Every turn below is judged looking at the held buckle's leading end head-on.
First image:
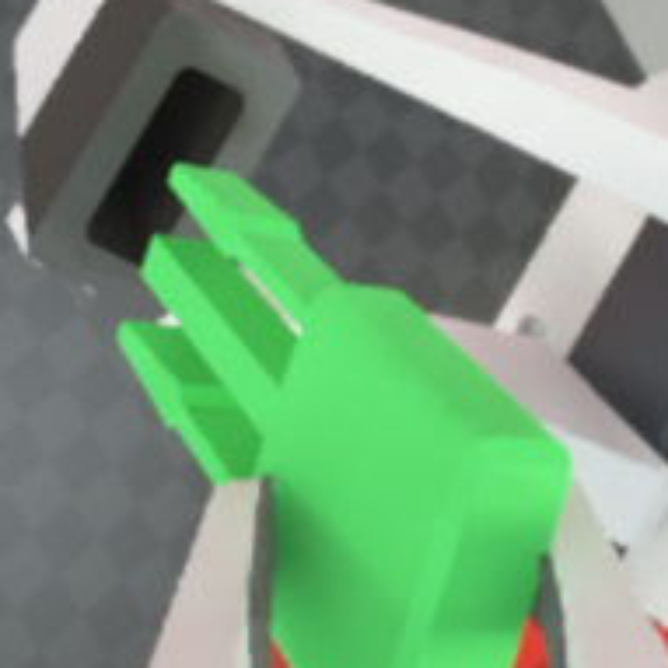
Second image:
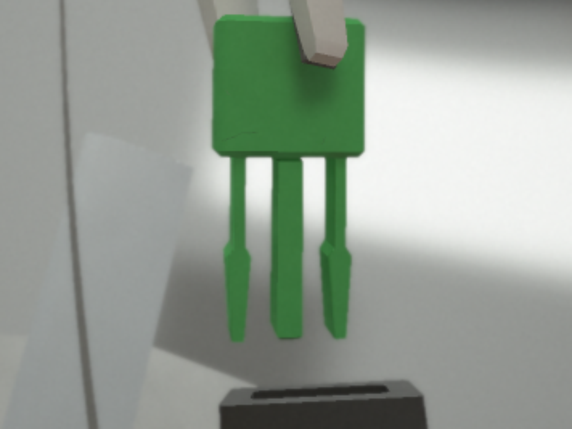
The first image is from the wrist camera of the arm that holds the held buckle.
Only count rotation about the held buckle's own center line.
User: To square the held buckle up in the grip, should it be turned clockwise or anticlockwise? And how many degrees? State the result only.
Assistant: Clockwise, 26°
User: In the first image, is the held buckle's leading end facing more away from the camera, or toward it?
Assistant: Away
